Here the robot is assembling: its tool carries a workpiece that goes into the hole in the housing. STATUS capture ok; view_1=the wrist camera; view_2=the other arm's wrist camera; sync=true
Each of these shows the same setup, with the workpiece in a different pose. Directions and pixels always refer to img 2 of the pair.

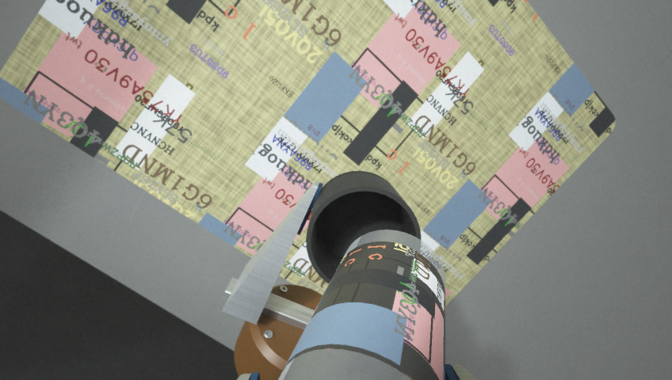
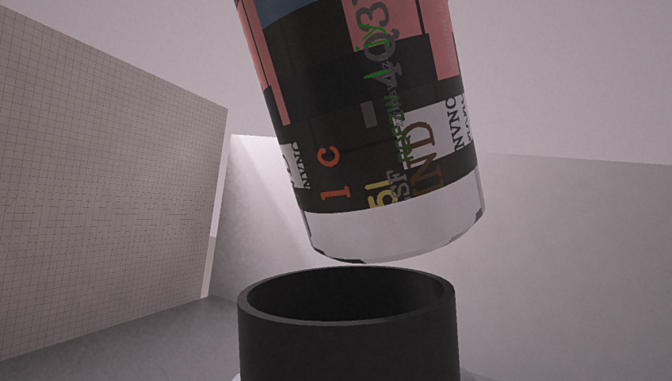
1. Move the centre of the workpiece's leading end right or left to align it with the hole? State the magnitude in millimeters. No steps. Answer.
Left, 11.8 mm

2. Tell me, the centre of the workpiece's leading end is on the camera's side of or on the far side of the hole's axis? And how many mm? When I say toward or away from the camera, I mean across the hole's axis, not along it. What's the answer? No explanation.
Camera's side, 1.2 mm
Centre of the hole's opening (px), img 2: (344, 286)

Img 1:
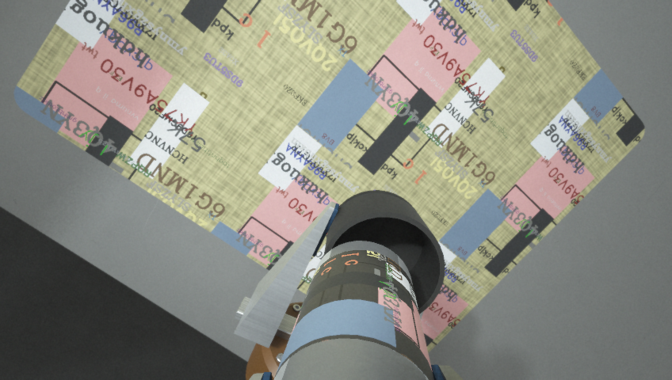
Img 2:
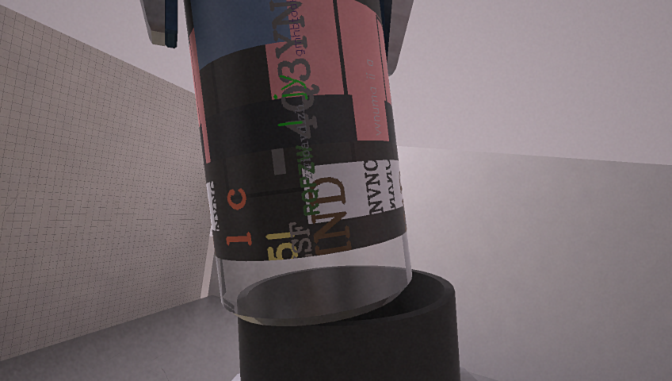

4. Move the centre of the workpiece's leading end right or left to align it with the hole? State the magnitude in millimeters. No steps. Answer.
Right, 5.5 mm

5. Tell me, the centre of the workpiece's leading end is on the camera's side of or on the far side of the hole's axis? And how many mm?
Camera's side, 7.8 mm
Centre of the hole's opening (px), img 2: (344, 286)
